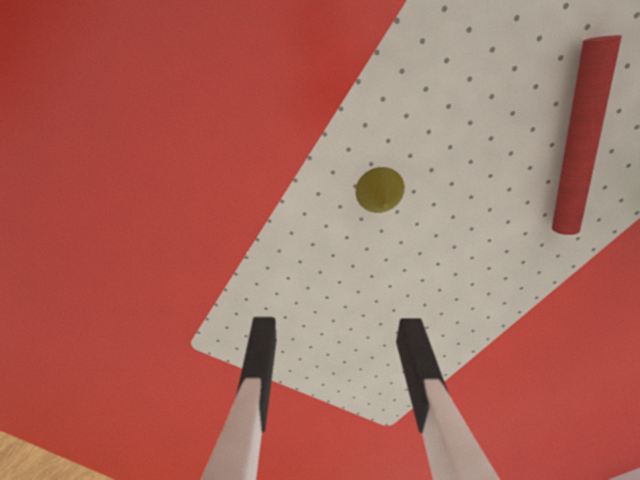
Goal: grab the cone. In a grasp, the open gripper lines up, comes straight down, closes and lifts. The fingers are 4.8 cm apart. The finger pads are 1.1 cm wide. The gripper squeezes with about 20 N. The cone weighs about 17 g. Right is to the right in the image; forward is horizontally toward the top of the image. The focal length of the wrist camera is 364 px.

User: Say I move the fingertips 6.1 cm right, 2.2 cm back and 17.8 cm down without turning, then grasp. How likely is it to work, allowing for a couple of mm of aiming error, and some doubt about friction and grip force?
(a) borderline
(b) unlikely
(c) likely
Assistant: a

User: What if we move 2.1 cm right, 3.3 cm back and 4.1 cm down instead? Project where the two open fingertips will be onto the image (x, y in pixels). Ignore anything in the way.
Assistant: (325, 320) and (413, 321)

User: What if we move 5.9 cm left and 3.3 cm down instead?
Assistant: (158, 280) and (259, 281)
